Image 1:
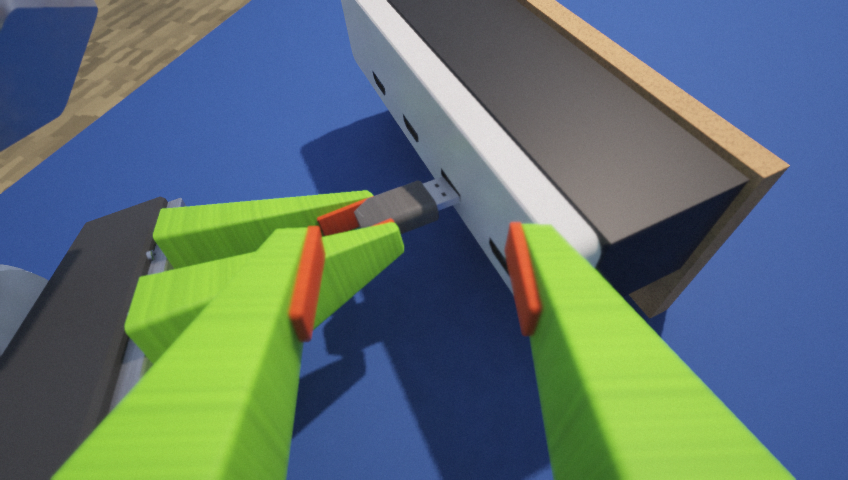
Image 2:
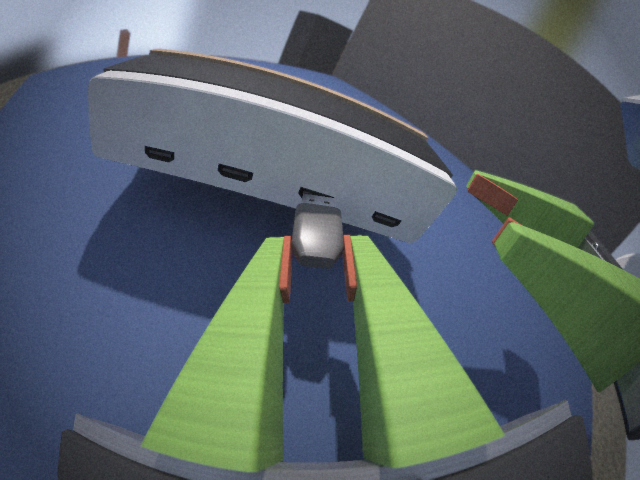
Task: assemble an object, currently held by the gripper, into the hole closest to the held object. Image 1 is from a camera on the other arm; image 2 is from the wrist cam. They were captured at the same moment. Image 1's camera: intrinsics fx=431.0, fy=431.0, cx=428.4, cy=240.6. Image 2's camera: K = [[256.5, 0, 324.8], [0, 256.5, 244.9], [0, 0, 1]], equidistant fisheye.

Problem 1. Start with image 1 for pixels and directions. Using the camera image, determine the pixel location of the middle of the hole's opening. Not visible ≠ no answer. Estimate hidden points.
(450, 186)
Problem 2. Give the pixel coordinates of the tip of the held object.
(451, 190)
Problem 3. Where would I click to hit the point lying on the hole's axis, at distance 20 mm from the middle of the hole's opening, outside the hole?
(399, 206)
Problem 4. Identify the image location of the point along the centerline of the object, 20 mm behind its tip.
(400, 210)
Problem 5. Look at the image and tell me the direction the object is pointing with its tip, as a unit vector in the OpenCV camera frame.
[0.91, -0.36, 0.20]
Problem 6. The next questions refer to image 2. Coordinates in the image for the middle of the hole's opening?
(315, 197)
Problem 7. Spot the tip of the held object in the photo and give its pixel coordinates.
(318, 199)
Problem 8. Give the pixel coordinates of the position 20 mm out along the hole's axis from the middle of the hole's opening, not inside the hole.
(315, 228)
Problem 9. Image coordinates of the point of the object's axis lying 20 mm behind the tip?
(317, 231)
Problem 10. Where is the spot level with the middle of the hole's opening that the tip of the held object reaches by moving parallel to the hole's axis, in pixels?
(318, 199)
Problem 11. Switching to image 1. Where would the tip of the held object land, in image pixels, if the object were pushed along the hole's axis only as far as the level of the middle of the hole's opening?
(452, 190)
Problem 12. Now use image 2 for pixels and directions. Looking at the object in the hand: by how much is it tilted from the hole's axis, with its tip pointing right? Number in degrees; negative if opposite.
1
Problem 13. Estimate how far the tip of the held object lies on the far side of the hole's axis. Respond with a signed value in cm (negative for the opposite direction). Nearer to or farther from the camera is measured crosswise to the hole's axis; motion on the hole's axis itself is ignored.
0.1
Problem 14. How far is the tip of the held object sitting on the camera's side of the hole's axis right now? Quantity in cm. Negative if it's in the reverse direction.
-0.1
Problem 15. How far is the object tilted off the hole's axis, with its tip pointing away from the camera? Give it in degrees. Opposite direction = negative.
1
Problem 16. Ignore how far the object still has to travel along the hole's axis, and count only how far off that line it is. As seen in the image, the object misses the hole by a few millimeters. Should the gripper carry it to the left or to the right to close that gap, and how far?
To the left, 1 mm
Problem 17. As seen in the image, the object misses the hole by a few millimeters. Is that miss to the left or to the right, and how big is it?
To the right, 1 mm
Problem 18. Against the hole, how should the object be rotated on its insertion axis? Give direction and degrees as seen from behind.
Clockwise 12°
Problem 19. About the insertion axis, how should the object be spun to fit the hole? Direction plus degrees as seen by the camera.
CW 12°
